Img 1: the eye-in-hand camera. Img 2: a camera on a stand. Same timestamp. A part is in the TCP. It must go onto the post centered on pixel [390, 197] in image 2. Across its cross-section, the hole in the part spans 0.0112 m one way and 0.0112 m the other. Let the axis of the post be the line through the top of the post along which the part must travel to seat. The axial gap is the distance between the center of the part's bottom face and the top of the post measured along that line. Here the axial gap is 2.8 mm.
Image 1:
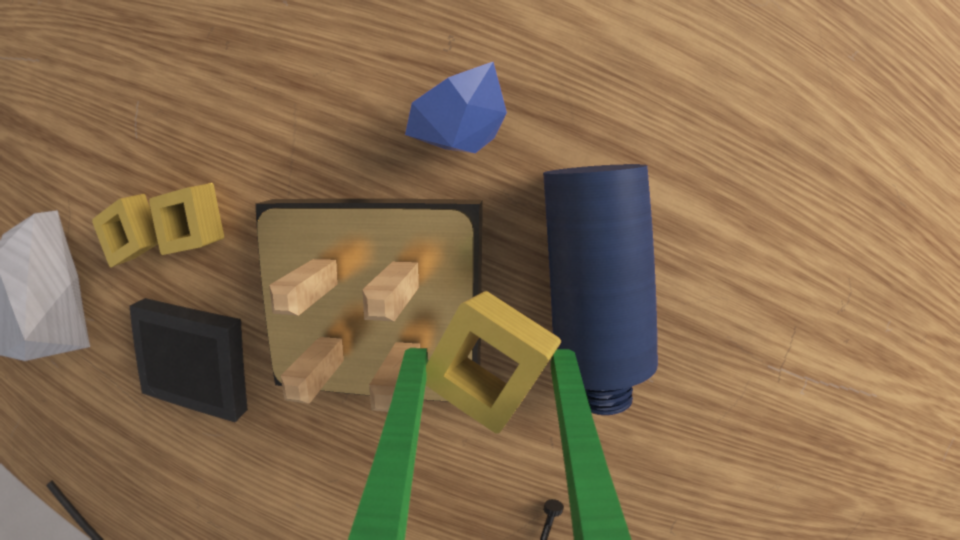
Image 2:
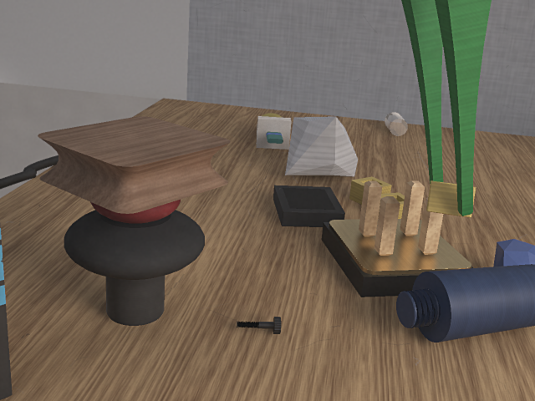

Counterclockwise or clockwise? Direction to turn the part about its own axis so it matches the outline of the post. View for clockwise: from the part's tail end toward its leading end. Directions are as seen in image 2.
Counterclockwise
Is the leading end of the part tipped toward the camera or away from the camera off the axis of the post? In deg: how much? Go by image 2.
Toward, 15.6°
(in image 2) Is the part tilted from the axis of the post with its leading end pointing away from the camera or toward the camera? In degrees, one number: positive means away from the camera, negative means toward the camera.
-15.6
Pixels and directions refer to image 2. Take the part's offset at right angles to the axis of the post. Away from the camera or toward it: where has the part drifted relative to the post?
Toward it
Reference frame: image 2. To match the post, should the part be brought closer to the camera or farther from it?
Farther
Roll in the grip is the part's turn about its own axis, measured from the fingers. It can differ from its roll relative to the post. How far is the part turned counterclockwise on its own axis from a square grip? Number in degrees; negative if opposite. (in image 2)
-29.0
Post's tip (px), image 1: (382, 402)
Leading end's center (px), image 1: (500, 351)
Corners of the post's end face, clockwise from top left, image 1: (374, 394), (390, 395), (391, 409), (375, 408)
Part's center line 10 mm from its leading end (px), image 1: (486, 365)
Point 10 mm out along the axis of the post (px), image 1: (371, 423)
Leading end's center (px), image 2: (448, 213)
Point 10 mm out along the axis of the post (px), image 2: (393, 178)
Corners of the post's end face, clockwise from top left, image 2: (385, 196), (393, 196), (396, 199), (388, 199)
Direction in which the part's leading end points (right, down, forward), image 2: [-0.13, 0.99, 0.07]
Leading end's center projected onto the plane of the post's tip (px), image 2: (447, 218)
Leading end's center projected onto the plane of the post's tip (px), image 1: (501, 346)
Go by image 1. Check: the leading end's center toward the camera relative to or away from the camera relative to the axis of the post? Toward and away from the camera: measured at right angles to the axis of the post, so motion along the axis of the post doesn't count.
Toward
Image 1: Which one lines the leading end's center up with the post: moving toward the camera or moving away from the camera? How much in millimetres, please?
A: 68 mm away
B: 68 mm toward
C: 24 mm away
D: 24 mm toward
C
